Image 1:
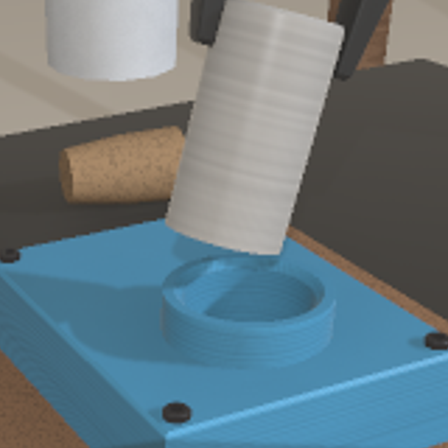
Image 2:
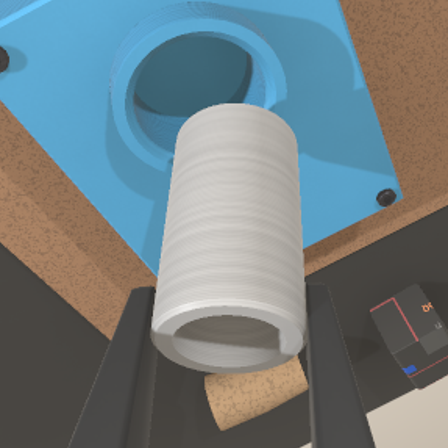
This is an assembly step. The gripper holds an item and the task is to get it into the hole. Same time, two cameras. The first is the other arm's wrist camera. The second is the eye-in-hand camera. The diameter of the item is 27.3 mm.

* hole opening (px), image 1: (248, 288)
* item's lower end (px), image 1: (222, 237)
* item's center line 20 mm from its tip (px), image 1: (246, 146)
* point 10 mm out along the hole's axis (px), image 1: (251, 246)
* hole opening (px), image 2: (203, 104)
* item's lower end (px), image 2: (237, 149)
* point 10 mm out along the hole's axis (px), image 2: (211, 127)
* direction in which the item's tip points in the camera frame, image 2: [-0.02, -0.77, 0.64]
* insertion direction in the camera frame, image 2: [-0.27, -0.61, 0.74]
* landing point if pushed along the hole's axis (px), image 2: (228, 128)
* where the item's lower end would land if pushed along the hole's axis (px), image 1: (220, 276)

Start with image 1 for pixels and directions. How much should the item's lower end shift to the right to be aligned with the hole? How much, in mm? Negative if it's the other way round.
6.7

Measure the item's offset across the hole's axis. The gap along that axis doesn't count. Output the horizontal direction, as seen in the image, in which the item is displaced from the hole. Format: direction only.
left

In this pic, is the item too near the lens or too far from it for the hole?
Too far

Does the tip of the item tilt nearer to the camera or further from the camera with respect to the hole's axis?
nearer

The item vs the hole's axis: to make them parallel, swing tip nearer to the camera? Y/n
no

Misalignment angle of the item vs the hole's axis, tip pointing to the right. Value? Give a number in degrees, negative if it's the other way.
-12.4

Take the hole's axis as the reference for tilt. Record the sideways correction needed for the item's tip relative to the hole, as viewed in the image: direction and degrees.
Right, 12.4°
